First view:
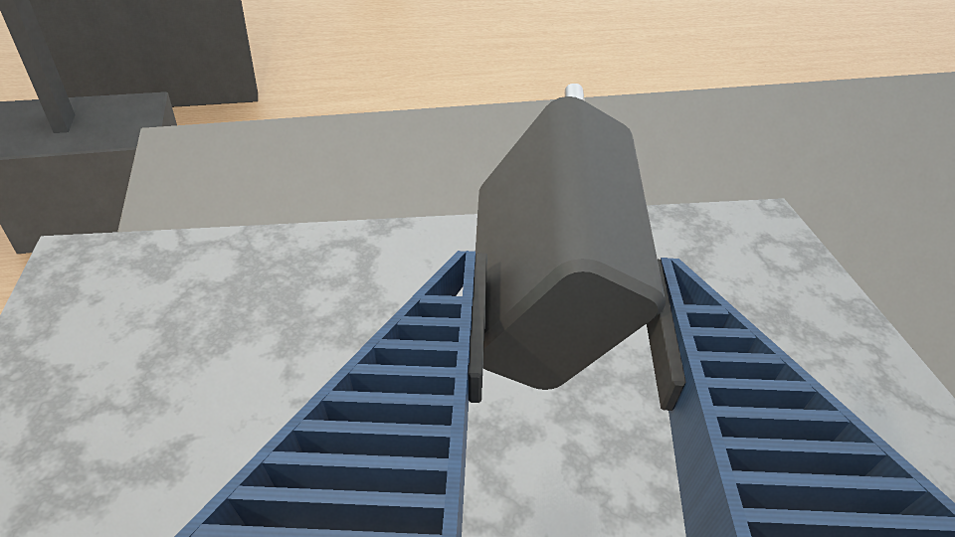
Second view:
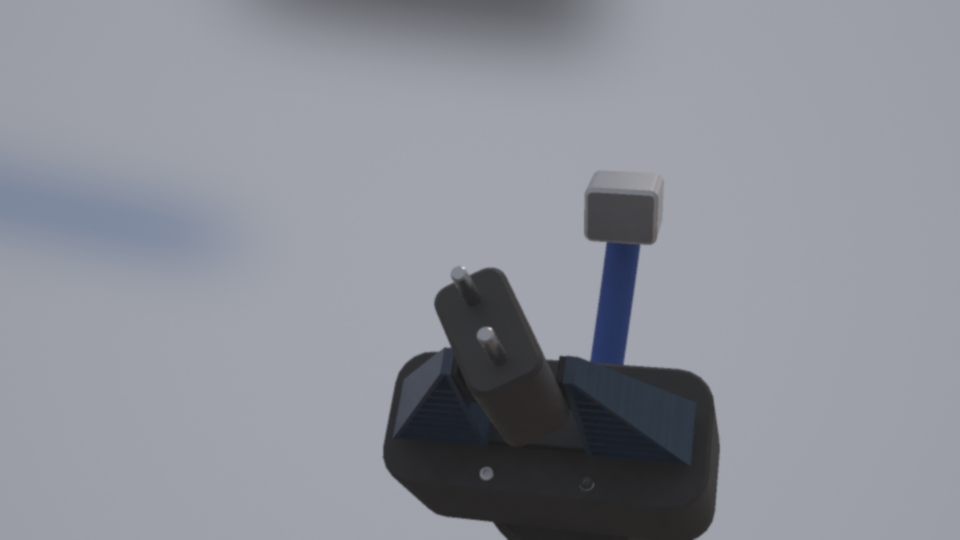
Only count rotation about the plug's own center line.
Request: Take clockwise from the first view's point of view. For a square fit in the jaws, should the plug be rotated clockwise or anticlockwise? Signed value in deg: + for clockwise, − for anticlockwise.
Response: -31
